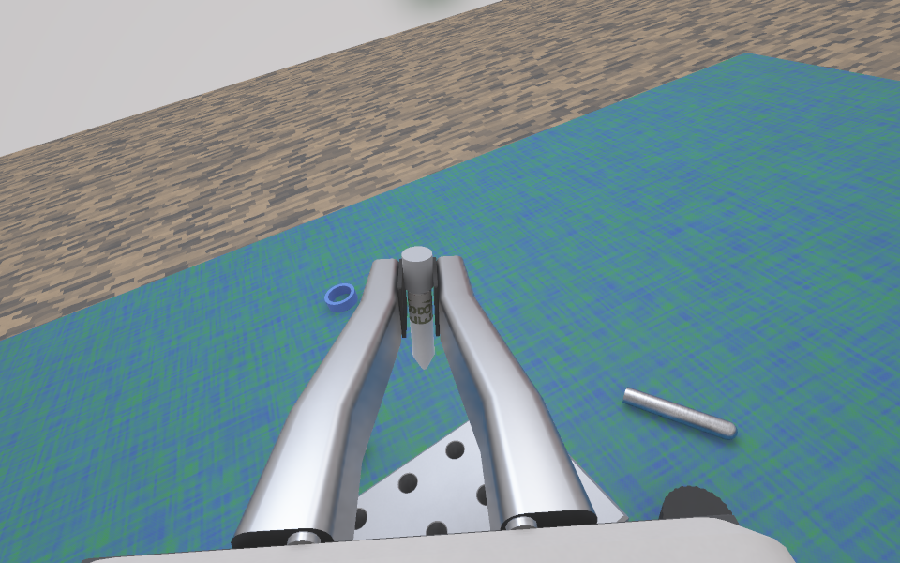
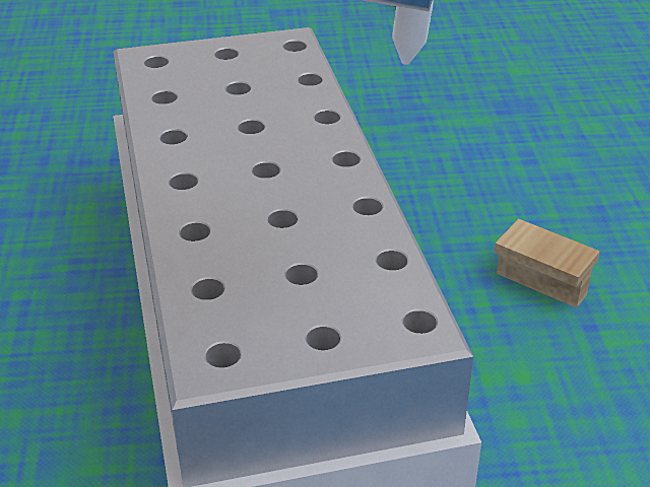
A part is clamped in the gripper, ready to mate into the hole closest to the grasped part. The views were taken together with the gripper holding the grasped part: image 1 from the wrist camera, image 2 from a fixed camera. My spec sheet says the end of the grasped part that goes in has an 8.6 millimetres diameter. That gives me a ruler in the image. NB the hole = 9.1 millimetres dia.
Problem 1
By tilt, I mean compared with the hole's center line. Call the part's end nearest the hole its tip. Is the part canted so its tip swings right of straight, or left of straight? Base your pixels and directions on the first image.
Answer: Left

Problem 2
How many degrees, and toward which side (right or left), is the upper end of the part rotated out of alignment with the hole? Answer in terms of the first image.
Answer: 11° to the right

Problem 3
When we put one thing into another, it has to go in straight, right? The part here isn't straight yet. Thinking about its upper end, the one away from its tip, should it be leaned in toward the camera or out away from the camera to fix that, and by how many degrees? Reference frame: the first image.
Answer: In toward the camera, 4 degrees.

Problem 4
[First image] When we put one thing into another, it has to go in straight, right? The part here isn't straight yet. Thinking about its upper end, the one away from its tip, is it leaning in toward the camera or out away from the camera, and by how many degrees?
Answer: Out away from the camera, 4 degrees.

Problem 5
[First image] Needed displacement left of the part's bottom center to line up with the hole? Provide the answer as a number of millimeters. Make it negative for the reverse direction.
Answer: -0.5

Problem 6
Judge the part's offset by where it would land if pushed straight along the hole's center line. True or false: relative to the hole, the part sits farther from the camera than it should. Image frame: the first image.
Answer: True

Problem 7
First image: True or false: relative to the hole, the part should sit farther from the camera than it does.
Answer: False
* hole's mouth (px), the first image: x=455, y=449
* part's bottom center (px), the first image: x=424, y=367
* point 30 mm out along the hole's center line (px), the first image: x=443, y=416
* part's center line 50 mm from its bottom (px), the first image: x=417, y=260
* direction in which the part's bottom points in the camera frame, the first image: [0.02, 0.83, 0.56]
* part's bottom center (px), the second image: x=405, y=61
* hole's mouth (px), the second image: x=391, y=259
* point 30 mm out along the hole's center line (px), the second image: x=395, y=175
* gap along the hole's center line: 64.5 mm
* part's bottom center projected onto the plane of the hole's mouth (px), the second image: x=395, y=258
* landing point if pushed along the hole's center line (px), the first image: x=453, y=448

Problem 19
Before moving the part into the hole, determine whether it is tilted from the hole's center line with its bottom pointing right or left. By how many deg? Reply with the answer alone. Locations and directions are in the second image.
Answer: left, 5°

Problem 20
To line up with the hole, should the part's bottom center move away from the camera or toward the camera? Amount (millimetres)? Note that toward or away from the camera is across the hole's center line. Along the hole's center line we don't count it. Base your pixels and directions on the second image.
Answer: toward, 0.6 mm
